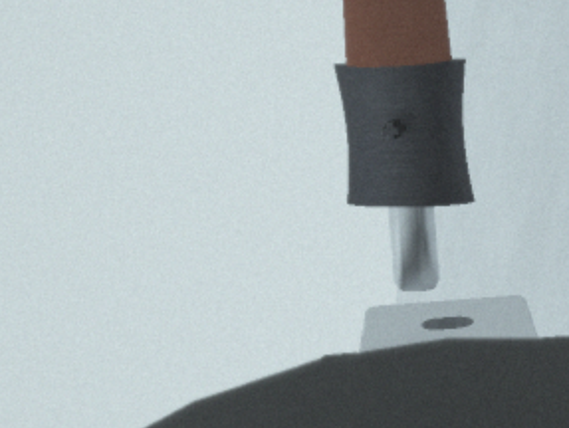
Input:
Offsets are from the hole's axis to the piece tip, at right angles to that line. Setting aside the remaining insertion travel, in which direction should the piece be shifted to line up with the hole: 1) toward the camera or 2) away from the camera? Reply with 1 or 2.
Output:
1
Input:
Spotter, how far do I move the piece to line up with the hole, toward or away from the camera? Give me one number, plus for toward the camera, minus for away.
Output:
+1.1 mm
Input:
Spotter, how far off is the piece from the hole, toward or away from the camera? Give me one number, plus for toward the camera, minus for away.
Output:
-1.1 mm
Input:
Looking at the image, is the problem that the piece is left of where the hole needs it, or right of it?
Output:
It's left of it.
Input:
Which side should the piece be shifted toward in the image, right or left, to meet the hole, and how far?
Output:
Right, 3.2 mm
